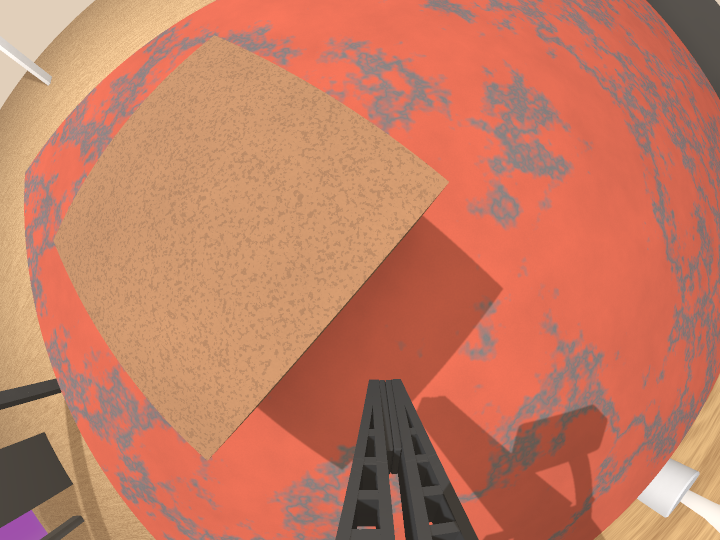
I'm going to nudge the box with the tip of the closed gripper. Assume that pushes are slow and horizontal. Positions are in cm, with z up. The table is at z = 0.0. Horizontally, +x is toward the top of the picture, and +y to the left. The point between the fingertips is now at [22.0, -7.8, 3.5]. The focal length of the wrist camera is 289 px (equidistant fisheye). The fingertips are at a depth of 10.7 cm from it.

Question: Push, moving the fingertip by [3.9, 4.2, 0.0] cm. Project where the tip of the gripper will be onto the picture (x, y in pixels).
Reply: [276, 293]

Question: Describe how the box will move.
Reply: It slides along with almost no turn.

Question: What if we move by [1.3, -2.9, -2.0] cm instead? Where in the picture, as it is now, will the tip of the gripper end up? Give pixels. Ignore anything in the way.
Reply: [442, 348]

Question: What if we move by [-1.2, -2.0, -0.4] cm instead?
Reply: [429, 412]

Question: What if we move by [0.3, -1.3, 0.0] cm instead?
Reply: [416, 384]

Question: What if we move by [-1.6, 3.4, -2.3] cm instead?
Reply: [310, 405]

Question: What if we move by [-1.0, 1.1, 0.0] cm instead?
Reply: [356, 414]

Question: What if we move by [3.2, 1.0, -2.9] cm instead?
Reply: [358, 308]

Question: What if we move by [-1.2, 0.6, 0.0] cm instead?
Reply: [367, 418]

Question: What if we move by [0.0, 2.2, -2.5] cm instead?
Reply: [334, 375]
